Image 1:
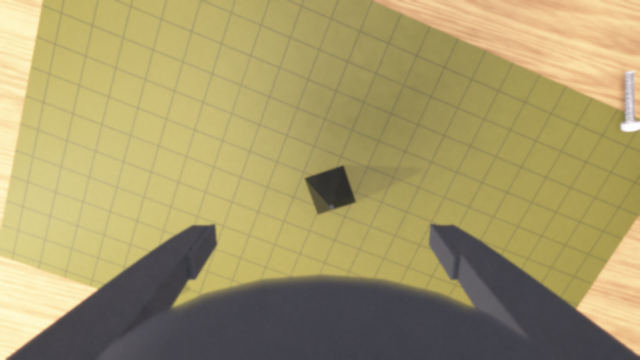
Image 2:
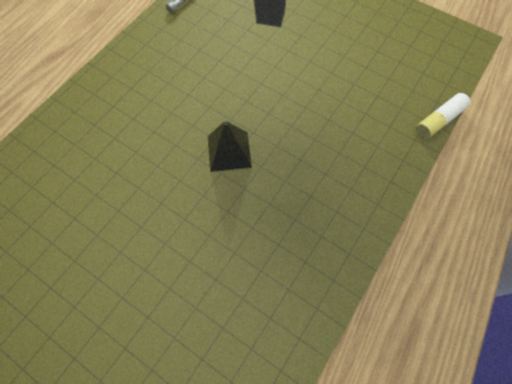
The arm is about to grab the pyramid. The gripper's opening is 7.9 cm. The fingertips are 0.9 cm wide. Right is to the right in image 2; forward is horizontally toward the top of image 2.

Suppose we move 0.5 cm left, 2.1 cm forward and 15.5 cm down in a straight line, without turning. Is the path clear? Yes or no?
Yes
